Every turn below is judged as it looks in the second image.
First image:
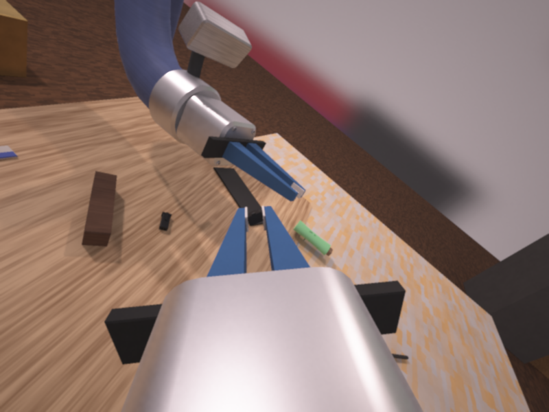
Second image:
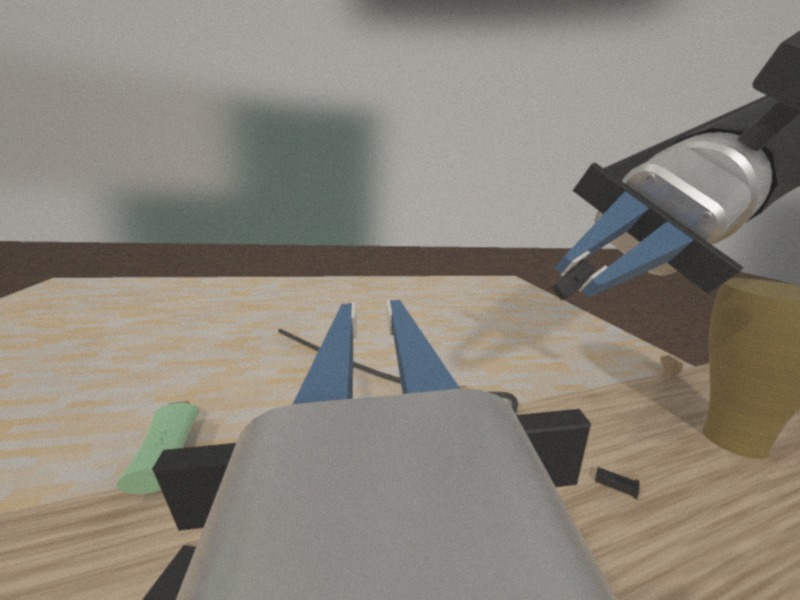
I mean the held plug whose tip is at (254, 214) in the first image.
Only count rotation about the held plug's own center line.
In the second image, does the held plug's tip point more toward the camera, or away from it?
toward

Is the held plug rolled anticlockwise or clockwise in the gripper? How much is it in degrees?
clockwise, 18°
